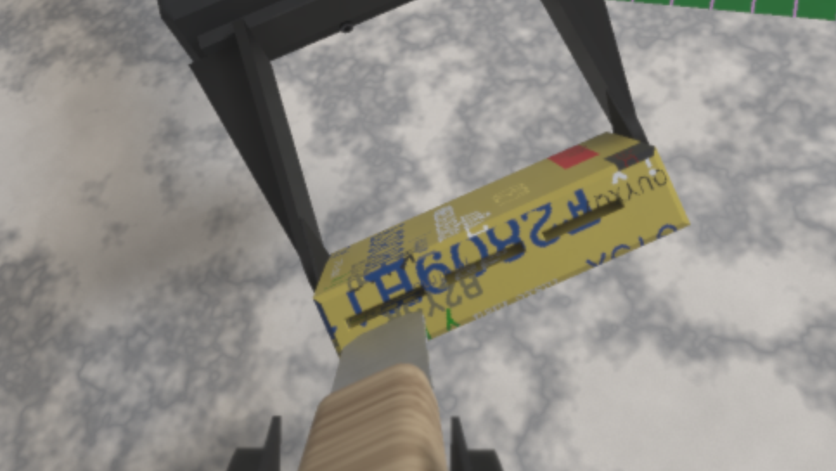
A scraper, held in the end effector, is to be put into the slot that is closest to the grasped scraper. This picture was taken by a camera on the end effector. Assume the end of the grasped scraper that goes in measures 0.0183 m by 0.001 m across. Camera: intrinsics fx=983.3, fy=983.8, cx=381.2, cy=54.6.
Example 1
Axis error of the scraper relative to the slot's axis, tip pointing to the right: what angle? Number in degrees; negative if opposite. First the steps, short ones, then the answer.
Tip at (384, 325)
50 mm back along its center line: (379, 380)
If it were straight, that would be at (377, 401)
The difference has a component of 1.7 px to the right
At about 5.93 px/mm, that's 1.7 / 5.93 = 0.3 mm
Its back end leans asin(0.3 / 50) = 0° that way
So: 0
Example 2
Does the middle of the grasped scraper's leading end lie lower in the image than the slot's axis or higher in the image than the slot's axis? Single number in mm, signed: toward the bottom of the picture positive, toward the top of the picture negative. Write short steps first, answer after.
Tip at (384, 325), slot at (385, 307)
Gap along the axis ≈ 14.0 mm
Pushed straight in, it lands at (385, 309)
Its miss has a component of 1.9 px toward the bottom of the picture
Scale that way ≈ 4.3 px/mm
Offset = 1.9 / 4.3 = 0.4 mm
So: +0.4
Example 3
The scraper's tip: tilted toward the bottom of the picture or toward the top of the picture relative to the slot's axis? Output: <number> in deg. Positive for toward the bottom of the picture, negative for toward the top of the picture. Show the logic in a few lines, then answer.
Tip at (384, 325)
50 mm back along its center line: (379, 380)
If it were straight, that would be at (377, 401)
The difference has a component of 21.2 px toward the top of the picture
At about 5.97 px/mm, that's 21.2 / 5.97 = 3.6 mm
Its back end leans asin(3.6 / 50) = 4° that way, so its tip points toward the bottom of the picture
So: +4
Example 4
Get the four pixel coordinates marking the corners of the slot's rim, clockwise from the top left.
(345, 319), (422, 285), (426, 295), (349, 329)
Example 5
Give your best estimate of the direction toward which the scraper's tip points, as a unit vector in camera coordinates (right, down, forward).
[0.02, 0.09, 1.00]
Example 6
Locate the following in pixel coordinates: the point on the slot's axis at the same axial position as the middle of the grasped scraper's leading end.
(384, 323)
